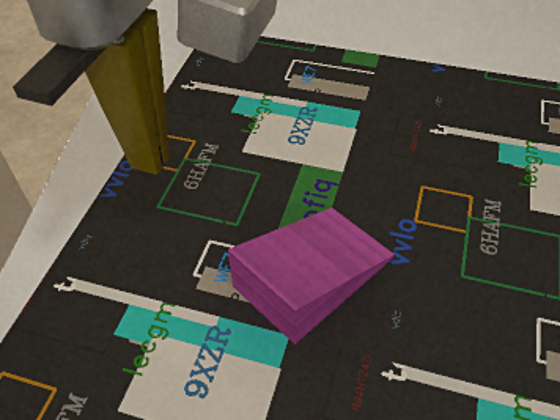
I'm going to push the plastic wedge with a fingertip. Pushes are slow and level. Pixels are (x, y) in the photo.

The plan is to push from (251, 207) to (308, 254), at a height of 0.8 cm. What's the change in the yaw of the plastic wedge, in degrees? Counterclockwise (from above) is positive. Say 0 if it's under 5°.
-24
